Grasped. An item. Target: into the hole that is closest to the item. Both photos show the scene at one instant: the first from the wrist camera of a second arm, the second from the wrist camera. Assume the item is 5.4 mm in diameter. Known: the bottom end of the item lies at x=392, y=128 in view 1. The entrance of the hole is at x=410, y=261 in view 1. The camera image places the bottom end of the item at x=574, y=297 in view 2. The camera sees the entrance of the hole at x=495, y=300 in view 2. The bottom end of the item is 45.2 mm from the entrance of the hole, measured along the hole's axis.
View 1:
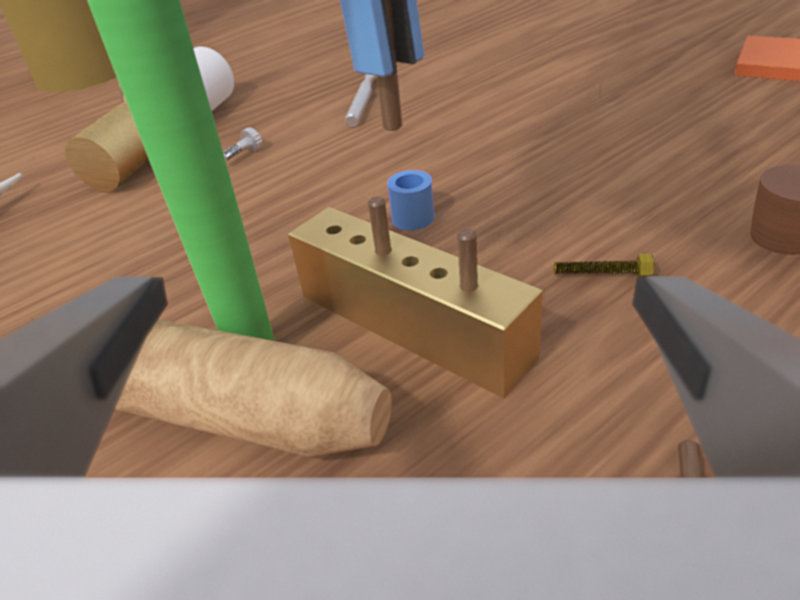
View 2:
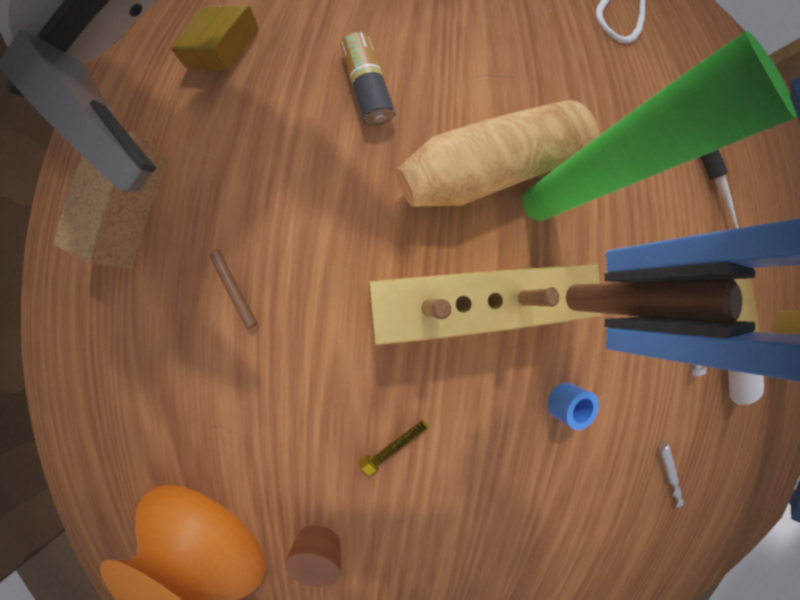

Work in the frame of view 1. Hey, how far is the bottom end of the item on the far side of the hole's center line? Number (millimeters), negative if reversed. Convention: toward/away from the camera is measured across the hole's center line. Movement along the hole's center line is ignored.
-0.5
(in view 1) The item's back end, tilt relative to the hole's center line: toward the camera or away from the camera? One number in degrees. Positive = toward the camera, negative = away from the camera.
-1
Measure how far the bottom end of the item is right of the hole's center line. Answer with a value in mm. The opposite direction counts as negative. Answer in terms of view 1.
-0.6
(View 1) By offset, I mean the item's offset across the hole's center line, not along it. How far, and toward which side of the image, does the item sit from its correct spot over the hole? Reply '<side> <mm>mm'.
left 0.6mm
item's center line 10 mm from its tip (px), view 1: x=389, y=91
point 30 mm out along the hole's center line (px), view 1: x=400, y=176
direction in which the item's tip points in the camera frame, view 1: [0.09, 0.78, 0.62]
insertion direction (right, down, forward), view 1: [0.10, 0.76, 0.64]
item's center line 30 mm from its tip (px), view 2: x=696, y=300
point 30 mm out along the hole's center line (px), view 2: x=539, y=301
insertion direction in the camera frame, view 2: [-0.08, 0.00, 1.00]
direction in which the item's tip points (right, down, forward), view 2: [-0.09, -0.02, 1.00]
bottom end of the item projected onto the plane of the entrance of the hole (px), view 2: x=495, y=298
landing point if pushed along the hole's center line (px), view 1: x=408, y=262
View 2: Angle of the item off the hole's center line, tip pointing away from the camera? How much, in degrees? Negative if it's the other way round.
-1
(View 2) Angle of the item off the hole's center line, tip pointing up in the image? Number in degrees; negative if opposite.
1
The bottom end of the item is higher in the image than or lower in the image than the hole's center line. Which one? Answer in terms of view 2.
higher
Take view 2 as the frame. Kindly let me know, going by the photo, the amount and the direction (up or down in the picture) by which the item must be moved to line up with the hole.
Down, 0.8 mm
